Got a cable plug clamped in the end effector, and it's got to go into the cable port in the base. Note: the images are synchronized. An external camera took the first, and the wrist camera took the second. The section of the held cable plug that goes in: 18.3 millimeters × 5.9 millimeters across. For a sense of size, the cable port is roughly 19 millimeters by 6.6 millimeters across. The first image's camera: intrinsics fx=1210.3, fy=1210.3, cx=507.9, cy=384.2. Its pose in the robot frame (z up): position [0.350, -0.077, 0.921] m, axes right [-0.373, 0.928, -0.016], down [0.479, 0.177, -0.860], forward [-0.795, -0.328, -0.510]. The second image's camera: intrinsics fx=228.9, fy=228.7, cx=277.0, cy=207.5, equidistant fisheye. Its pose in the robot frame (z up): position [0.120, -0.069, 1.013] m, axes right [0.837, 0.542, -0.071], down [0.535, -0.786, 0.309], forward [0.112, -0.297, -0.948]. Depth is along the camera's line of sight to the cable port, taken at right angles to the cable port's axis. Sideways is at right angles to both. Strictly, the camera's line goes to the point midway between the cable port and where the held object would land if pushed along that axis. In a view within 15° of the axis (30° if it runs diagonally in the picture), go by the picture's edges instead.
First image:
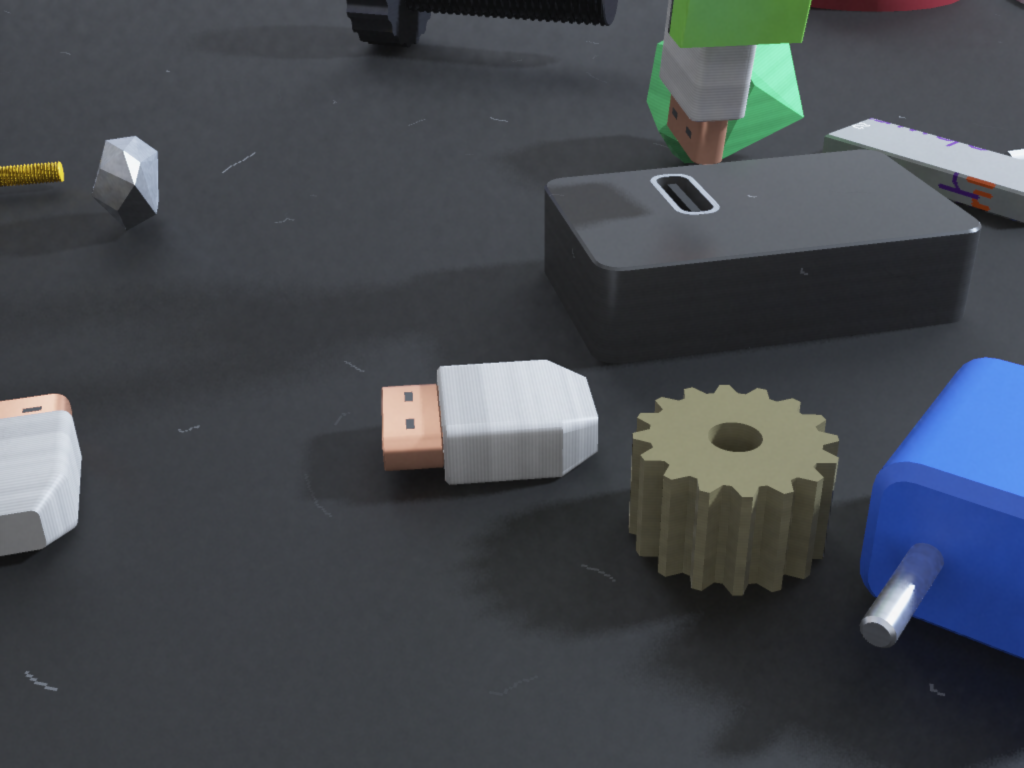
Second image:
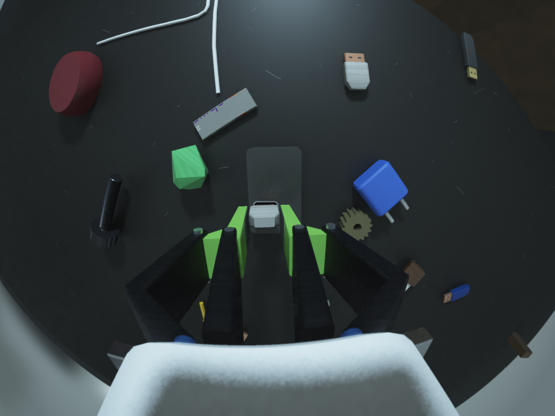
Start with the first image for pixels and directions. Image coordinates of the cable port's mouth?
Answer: [684, 193]
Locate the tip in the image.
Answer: [693, 142]
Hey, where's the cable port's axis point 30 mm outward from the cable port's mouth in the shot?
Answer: [693, 38]
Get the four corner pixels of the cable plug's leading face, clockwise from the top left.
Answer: [663, 122], [692, 120], [724, 164], [694, 166]
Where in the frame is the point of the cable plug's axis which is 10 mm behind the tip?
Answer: [700, 93]
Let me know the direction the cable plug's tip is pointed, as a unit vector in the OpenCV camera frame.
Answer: [-0.04, 0.79, 0.61]
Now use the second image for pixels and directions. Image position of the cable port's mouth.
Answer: [265, 206]
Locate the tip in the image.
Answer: [264, 208]
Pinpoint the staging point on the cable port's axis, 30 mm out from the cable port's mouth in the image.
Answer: [260, 218]
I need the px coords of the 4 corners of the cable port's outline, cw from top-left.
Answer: [254, 202], [277, 202], [277, 209], [254, 209]
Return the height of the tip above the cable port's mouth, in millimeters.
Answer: 10.2
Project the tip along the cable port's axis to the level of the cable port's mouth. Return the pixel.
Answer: [265, 204]
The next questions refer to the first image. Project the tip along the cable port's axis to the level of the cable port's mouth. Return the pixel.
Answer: [690, 192]
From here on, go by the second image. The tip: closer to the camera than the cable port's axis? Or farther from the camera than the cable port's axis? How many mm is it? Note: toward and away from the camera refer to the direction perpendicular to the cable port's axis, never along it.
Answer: 1.2 mm closer
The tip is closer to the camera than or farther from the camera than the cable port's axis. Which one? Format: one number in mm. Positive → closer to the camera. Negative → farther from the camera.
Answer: +1.2
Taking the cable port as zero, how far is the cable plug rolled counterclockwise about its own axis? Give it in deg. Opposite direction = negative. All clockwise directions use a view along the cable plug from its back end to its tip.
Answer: 0
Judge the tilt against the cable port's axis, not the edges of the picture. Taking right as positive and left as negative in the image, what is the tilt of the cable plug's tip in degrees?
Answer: -6°
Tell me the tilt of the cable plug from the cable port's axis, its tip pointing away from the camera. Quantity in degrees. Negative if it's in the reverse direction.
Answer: +5
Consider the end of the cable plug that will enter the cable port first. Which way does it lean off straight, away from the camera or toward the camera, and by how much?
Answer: Away from the camera, 5°
